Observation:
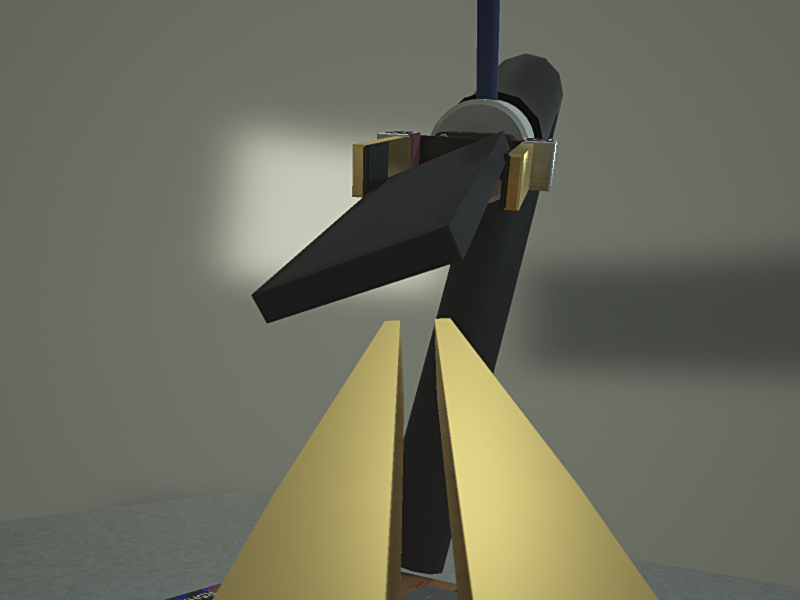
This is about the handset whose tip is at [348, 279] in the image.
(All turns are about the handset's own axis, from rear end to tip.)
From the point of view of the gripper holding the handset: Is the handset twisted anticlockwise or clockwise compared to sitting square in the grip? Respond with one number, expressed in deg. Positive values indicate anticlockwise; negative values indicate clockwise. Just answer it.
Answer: -25
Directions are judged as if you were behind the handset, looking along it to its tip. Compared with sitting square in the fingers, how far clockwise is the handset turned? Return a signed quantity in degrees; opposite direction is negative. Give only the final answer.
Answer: 25
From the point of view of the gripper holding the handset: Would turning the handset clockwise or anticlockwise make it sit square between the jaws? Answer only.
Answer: anticlockwise
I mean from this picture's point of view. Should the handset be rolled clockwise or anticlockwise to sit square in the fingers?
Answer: clockwise
